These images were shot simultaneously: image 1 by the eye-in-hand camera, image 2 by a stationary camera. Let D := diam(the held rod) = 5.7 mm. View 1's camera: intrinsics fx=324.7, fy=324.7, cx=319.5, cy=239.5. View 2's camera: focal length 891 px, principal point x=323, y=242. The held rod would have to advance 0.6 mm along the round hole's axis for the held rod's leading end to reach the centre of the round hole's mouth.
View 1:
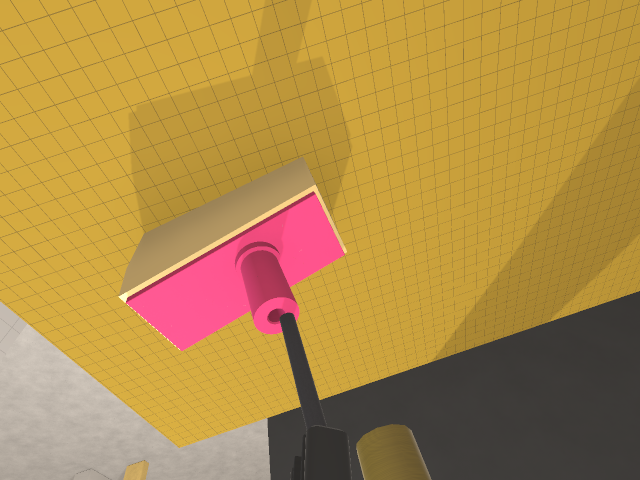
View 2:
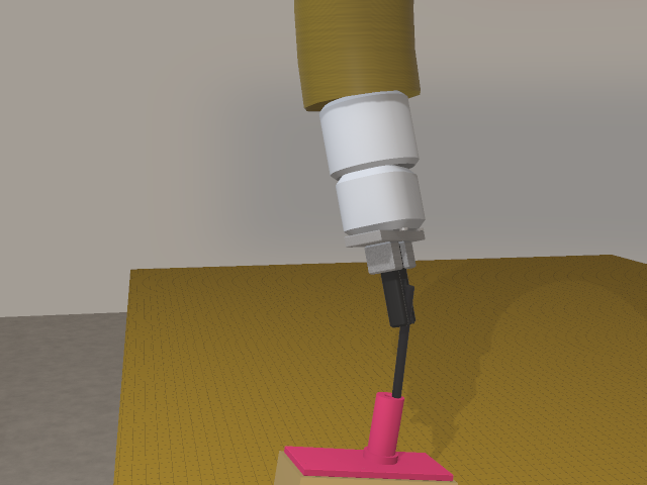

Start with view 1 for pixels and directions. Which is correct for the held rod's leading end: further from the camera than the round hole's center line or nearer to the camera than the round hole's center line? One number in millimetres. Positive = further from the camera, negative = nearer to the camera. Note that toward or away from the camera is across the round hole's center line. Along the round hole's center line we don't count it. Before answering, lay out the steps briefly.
View 1: tip at x=286, y=317, round hole at x=277, y=316
View 2: tip at x=396, y=396, round hole at x=390, y=395
Let g be the gap along the axis, d the offset away from view 1's camera, and s the offset to the right in view 1
s ≈ 3.2 mm
In view 1 it looks 1.8 mm out along the axis: 0.68 g + 0.73 d - 0.01 s = 1.8
In view 2 it looks 0.3 mm out along the axis: 0.97 g - 0.22 d + 0.05 s = 0.3
Solving: g = 0.6 mm, d = 2.0 mm
Final answer: 2.0
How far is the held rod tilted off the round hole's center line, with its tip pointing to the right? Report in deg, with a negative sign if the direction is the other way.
4
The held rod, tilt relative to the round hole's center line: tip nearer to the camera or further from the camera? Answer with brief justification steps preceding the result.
Tip at x=286, y=317
30 mm back along its center line: x=307, y=395
If it were straight, that would be at x=312, y=385
The difference has a component of 8.2 px further from the camera
At about 2.05 px/mm, that's 8.2 / 2.05 = 4.0 mm
Its back end leans asin(4.0 / 30) = 8° that way, so its tip points nearer to the camera
Final answer: Nearer
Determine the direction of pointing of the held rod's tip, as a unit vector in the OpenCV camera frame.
[-0.29, -0.59, 0.76]
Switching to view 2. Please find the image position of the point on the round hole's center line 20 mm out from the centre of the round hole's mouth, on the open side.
x=396, y=363
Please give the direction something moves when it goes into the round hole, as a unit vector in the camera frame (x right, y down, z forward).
[-0.16, 0.98, 0.07]
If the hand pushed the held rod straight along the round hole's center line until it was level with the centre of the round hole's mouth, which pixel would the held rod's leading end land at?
x=396, y=397
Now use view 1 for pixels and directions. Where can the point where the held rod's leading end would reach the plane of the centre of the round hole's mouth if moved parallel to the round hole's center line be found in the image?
x=286, y=316
